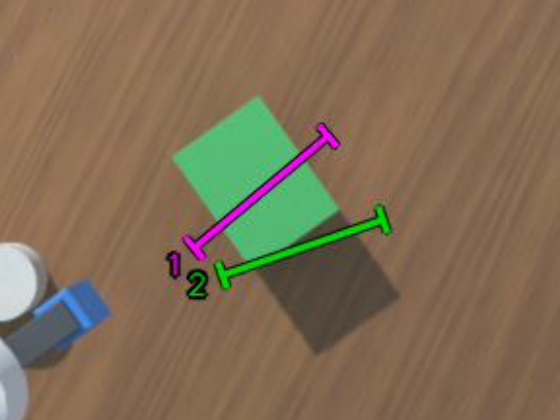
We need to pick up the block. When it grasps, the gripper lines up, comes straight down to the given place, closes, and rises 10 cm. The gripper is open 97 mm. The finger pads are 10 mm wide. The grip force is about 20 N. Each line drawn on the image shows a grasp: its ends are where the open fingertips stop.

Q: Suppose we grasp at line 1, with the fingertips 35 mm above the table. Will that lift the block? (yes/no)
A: yes
